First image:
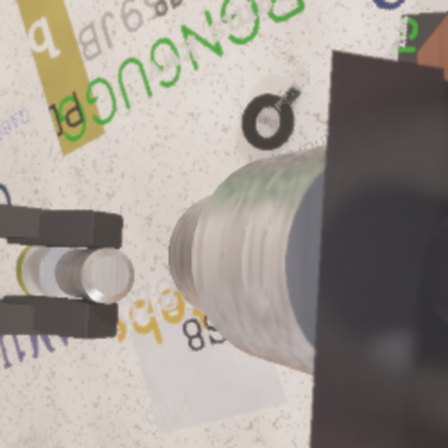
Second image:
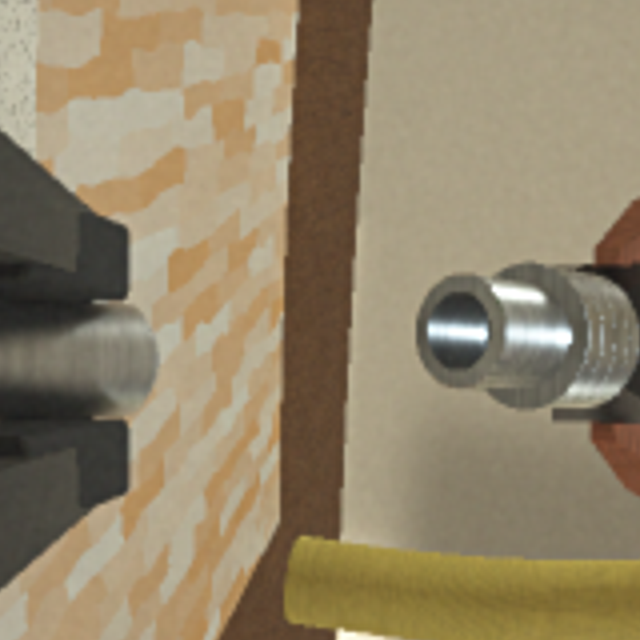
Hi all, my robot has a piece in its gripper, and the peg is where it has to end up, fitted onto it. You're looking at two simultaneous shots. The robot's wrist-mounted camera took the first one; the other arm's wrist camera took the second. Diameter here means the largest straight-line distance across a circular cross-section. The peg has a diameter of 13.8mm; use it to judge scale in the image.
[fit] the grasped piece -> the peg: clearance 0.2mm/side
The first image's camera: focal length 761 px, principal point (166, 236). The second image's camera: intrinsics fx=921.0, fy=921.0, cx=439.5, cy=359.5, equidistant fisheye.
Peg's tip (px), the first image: (110, 275)
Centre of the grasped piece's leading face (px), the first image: (225, 255)
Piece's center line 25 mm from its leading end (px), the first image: (302, 259)
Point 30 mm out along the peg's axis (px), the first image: (151, 279)
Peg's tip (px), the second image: (137, 359)
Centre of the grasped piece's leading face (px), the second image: (458, 331)
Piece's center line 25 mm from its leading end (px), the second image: (536, 336)
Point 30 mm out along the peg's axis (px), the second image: (310, 359)
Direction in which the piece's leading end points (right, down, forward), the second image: [-0.64, -0.02, -0.77]
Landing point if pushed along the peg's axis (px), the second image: (138, 319)
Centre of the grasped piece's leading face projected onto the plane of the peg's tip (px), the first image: (111, 255)
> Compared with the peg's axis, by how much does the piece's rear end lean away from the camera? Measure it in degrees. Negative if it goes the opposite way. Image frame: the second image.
-1
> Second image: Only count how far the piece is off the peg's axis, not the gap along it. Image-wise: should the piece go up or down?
Down
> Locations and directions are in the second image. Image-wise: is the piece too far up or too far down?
Too far up
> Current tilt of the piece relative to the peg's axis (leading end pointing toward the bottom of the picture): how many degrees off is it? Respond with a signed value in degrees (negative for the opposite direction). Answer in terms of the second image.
-1
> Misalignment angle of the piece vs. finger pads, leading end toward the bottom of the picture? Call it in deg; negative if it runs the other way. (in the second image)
-1
